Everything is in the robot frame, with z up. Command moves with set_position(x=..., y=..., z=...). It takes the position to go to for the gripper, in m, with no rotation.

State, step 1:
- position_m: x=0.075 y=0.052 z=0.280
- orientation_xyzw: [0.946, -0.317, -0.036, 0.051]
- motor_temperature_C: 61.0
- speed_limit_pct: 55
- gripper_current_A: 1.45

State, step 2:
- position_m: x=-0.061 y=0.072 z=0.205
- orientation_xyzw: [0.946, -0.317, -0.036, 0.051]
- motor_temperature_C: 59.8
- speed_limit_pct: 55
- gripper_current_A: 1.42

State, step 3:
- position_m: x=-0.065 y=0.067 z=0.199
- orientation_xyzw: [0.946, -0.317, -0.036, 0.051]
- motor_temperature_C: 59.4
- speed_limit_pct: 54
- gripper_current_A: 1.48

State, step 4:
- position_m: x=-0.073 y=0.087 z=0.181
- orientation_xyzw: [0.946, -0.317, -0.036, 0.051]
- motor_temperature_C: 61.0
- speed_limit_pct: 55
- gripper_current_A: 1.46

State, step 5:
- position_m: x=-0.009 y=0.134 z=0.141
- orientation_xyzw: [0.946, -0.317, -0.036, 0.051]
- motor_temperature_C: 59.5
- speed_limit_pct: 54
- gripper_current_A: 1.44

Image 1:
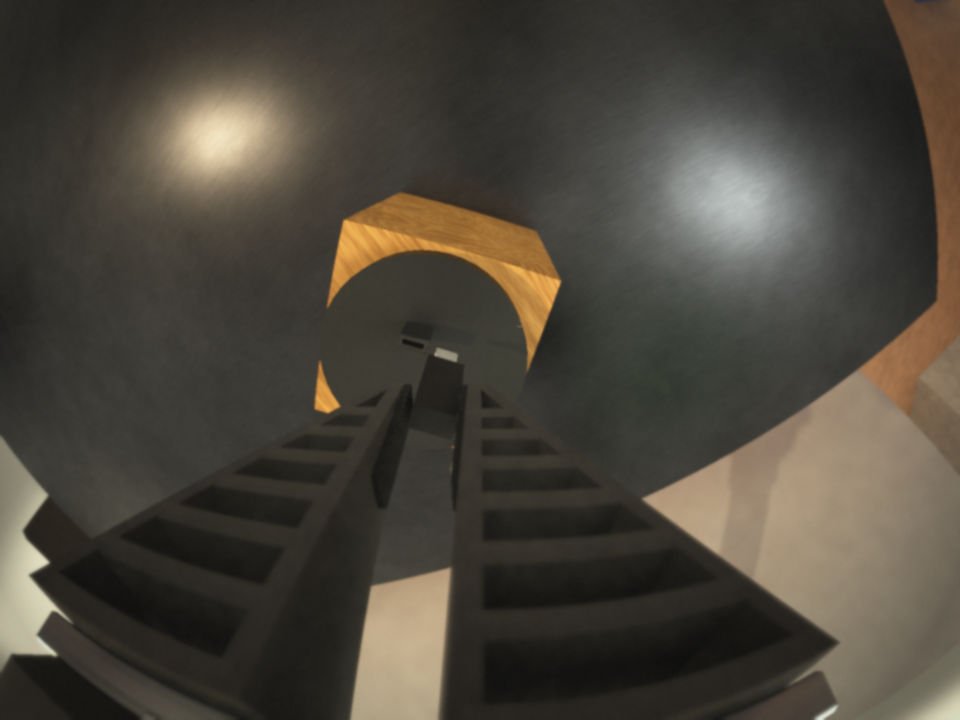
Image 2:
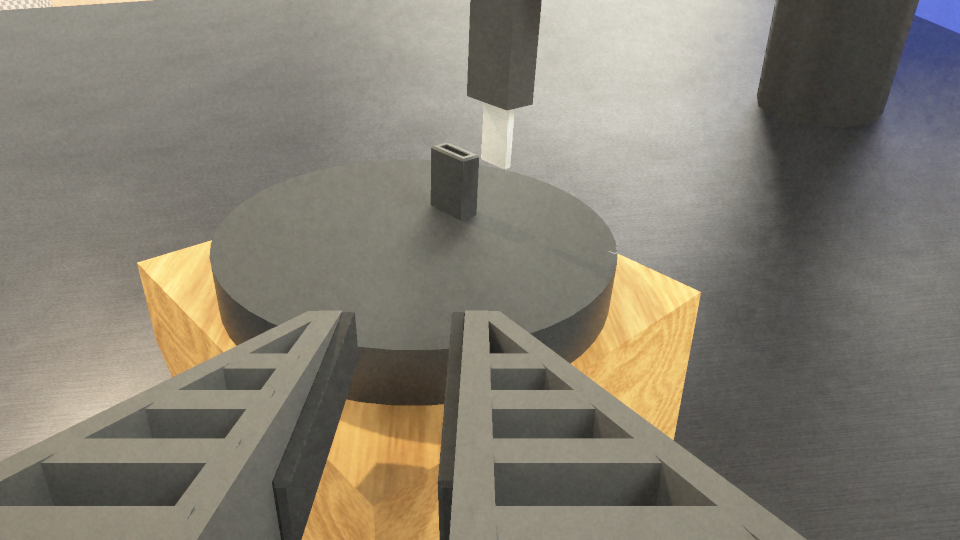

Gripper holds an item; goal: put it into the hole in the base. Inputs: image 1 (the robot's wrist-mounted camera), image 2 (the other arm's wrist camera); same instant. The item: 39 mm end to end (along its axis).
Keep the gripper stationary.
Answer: set_position(x=-0.009, y=0.134, z=0.141)
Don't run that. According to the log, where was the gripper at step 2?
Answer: x=-0.061 y=0.072 z=0.205
